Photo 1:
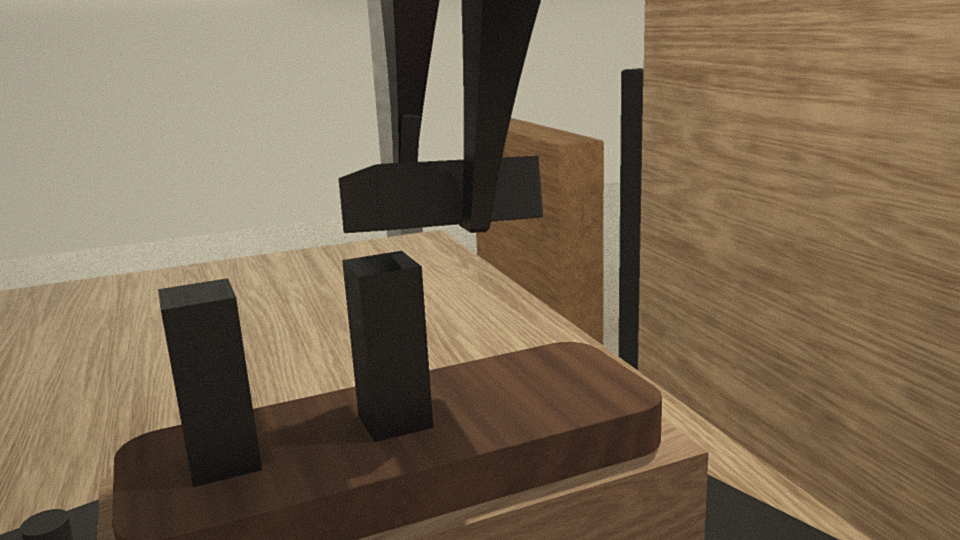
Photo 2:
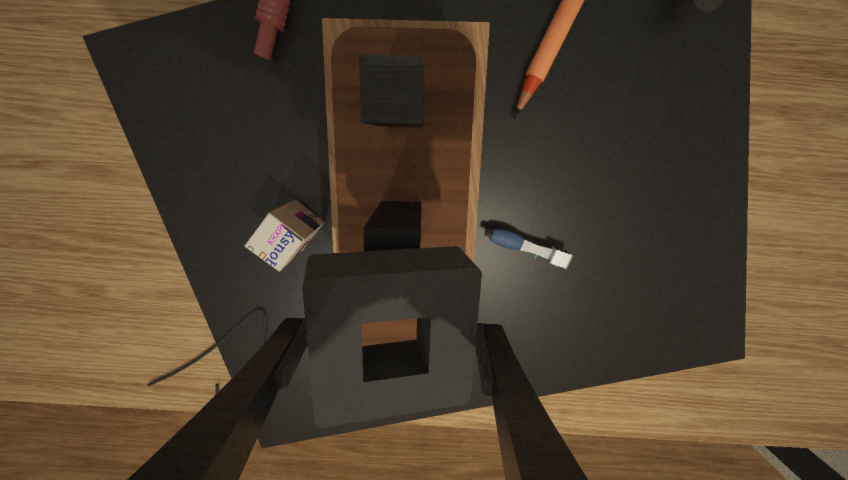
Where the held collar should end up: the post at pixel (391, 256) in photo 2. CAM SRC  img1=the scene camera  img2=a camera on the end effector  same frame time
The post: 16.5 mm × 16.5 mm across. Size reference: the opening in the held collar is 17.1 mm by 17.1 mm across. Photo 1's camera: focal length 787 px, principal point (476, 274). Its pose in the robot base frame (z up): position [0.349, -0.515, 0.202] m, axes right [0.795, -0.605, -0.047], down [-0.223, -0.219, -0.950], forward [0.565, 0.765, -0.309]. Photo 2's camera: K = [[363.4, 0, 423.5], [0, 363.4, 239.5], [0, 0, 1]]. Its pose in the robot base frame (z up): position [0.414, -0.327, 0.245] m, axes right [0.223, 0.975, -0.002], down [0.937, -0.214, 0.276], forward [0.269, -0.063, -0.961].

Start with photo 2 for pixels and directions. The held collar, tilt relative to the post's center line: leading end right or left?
left

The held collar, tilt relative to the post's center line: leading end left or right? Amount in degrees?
14° left

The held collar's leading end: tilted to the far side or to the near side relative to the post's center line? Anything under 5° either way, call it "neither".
neither

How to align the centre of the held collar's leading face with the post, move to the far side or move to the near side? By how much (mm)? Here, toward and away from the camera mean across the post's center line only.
15.9 mm to the near side

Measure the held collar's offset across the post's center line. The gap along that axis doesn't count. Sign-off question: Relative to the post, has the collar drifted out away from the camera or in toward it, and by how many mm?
Out away from the camera, 15.9 mm

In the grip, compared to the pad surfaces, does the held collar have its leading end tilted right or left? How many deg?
15° left
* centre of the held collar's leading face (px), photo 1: (438, 225)
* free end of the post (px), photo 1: (381, 263)
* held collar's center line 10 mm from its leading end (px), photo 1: (435, 187)
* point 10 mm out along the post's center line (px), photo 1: (377, 225)
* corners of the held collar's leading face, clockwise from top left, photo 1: (342, 233), (481, 222), (546, 217), (382, 230)
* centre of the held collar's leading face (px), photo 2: (388, 317)
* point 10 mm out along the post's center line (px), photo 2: (388, 267)
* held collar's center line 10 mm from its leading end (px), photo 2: (393, 337)
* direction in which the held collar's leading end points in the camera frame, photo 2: [-0.23, -0.33, 0.91]
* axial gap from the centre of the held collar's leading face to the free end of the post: 7.7 mm
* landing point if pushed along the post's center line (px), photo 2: (390, 305)
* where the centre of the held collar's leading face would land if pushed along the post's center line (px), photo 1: (440, 253)

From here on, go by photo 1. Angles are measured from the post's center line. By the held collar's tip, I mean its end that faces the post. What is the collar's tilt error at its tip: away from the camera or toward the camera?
The tip is off by 14° toward the camera.

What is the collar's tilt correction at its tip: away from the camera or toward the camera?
The tip needs 14° away from the camera.

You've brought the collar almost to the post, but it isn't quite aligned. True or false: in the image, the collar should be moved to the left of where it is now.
True

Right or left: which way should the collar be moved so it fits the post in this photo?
left

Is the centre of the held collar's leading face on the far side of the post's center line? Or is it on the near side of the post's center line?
far side

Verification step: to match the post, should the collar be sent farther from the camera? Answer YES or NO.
NO
